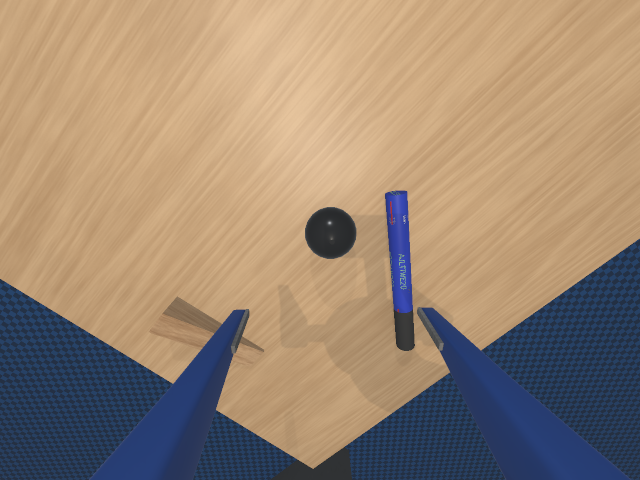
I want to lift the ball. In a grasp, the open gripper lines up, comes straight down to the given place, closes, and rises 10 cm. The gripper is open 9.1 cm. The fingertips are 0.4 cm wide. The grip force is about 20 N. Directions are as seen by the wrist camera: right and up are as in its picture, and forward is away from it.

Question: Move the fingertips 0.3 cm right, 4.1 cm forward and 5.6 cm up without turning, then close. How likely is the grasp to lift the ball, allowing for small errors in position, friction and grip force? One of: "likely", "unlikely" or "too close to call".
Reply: unlikely

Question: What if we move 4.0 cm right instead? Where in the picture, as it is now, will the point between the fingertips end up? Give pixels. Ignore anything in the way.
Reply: (407, 310)

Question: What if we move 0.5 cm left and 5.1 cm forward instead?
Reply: (323, 292)

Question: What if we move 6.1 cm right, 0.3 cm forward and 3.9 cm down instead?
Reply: (444, 380)

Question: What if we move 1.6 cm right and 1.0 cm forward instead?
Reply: (360, 306)

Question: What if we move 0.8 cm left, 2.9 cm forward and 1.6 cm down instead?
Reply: (319, 323)

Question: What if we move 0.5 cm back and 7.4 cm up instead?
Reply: (334, 173)

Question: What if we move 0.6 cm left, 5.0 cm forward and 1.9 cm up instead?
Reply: (322, 266)
